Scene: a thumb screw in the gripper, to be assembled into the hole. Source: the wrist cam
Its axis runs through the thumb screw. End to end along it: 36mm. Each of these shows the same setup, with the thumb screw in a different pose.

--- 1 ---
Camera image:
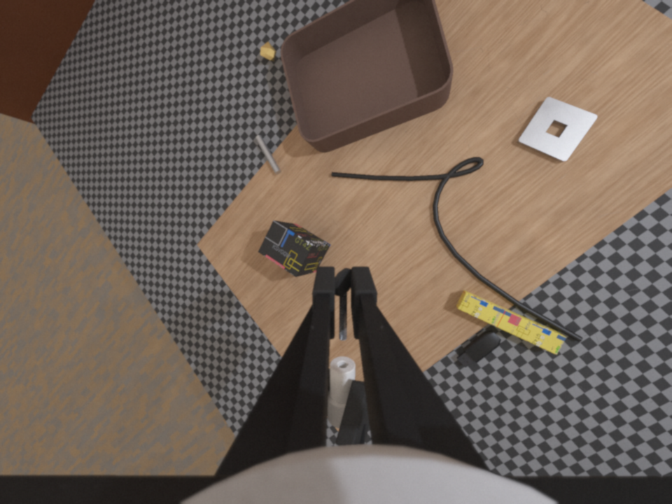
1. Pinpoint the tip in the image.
(342, 338)

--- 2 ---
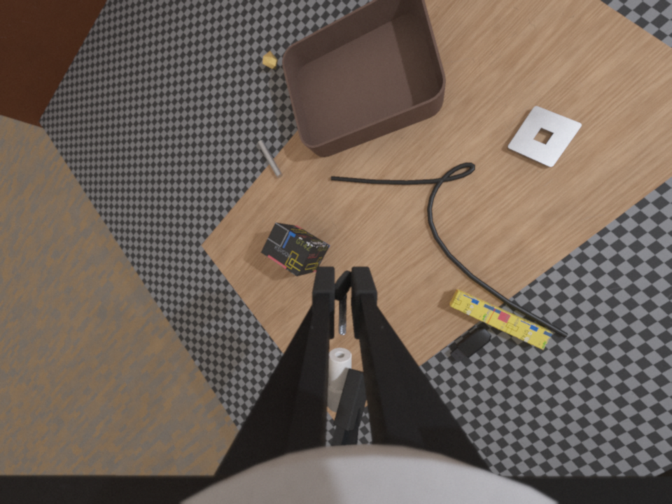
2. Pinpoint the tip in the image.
(342, 332)

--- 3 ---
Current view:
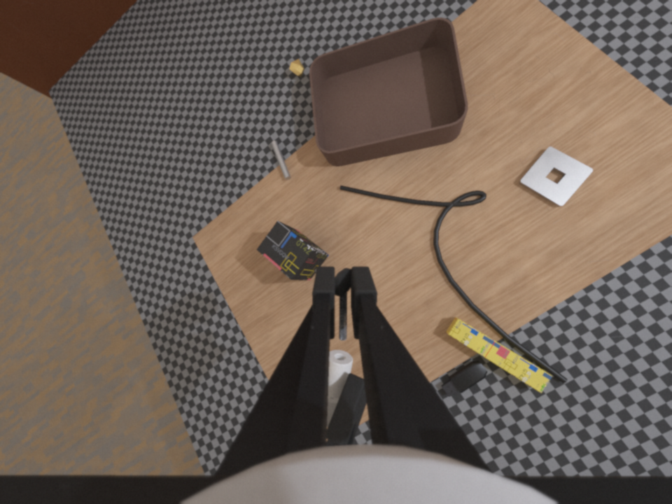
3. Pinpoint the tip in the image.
(342, 338)

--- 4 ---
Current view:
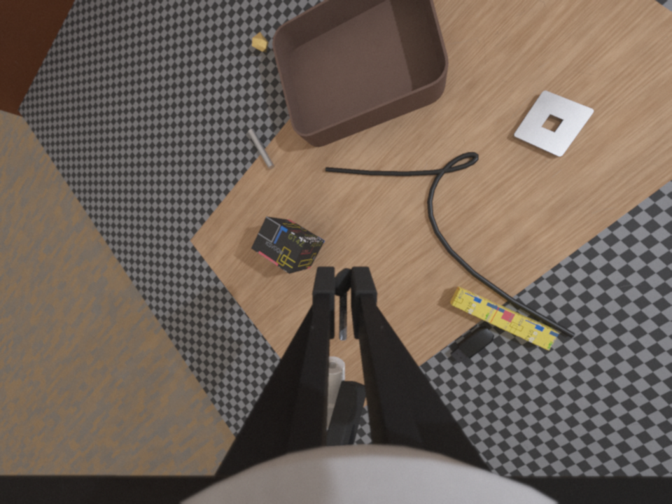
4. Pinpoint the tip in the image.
(342, 338)

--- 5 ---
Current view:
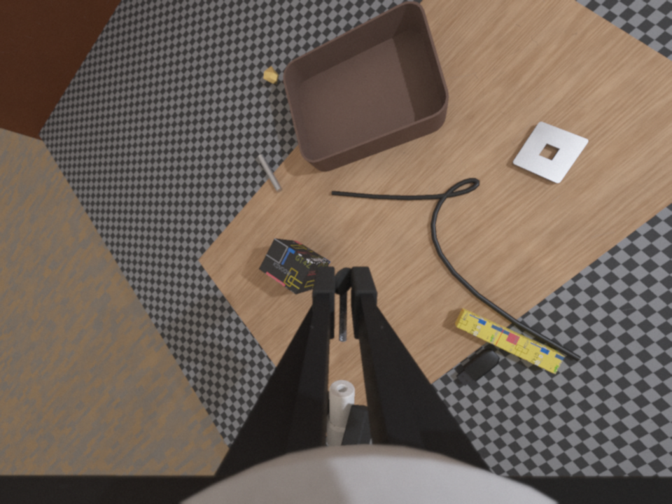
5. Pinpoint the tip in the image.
(342, 340)

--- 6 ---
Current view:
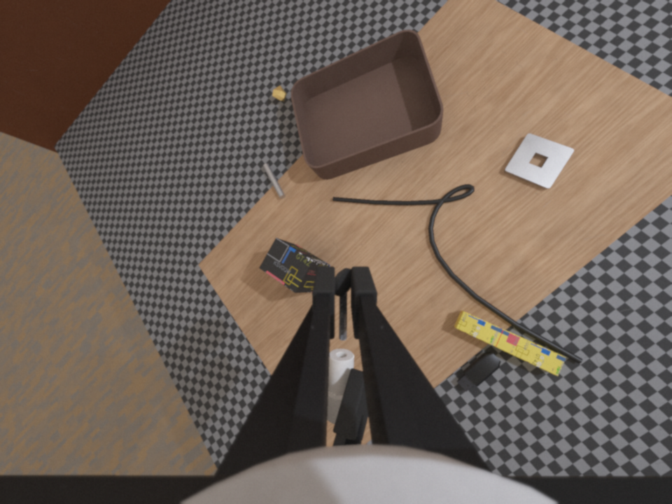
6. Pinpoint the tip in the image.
(342, 338)

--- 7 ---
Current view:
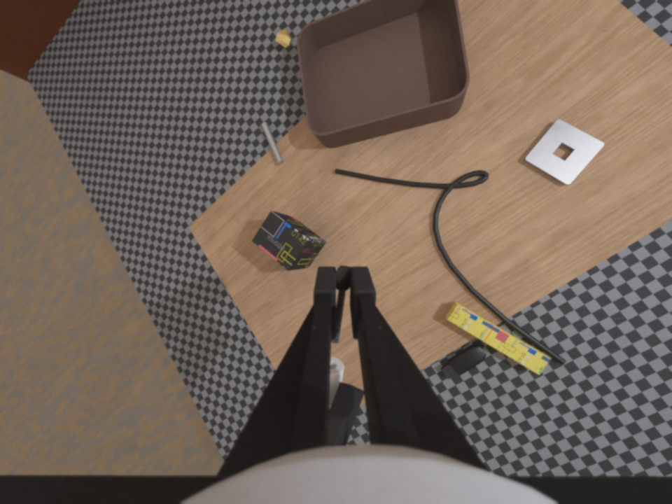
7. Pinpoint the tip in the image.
(334, 342)
